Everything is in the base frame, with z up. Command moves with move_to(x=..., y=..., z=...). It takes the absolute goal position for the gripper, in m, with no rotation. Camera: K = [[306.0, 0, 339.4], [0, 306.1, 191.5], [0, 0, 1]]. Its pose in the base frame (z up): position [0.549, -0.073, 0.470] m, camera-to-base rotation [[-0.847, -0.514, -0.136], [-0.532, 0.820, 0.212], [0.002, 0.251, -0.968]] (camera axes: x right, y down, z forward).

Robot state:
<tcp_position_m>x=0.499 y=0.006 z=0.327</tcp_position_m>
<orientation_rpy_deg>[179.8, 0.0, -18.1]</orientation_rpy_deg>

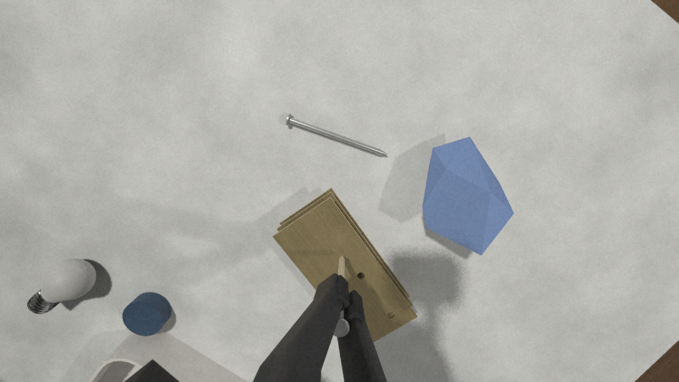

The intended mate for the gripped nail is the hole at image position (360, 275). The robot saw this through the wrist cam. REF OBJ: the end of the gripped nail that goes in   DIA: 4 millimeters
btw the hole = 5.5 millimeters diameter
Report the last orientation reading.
[179.8, 0.0, -18.1]
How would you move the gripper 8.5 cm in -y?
move_to(x=0.499, y=-0.079, z=0.327)
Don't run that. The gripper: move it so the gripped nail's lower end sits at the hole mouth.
move_to(x=0.478, y=0.014, z=0.321)
